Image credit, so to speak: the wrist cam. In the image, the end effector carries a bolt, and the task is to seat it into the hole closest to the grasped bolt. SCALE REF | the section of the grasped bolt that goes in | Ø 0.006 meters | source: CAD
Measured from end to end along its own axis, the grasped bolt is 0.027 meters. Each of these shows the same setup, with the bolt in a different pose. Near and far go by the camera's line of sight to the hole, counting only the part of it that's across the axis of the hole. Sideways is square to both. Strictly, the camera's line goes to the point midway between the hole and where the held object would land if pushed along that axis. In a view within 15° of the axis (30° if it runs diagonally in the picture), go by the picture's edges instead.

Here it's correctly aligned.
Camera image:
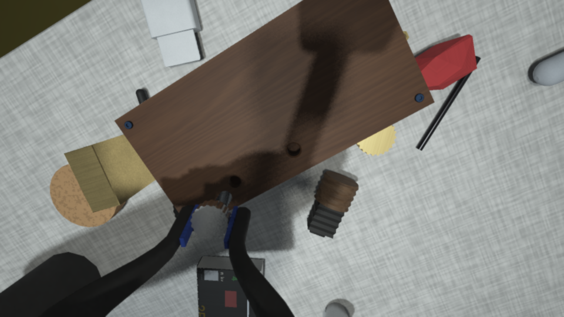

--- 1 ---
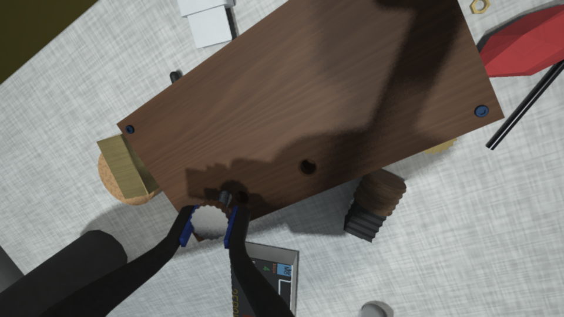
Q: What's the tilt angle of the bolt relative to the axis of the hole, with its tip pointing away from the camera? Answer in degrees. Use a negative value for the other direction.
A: 12

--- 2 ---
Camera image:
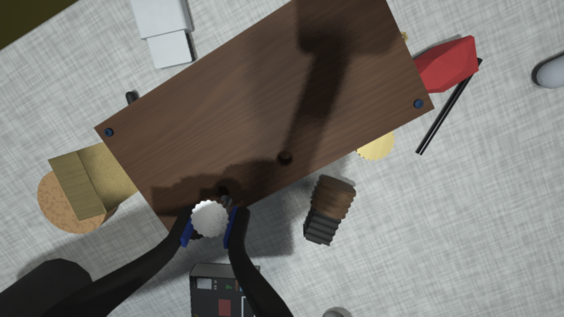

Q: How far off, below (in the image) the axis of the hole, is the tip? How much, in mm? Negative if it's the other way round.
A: 0.2

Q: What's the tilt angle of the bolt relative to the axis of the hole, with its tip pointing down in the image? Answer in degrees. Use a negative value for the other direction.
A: 8
